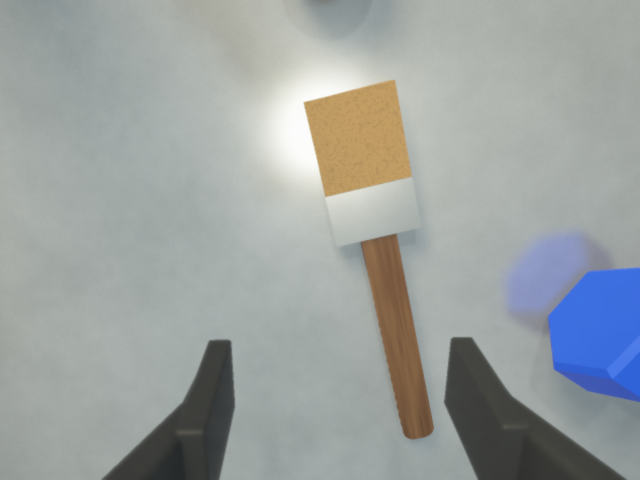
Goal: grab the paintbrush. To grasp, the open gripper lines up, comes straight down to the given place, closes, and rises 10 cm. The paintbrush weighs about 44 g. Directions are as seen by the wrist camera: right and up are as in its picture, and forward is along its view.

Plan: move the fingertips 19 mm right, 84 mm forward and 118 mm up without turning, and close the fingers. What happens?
It slips out as the fingers close.
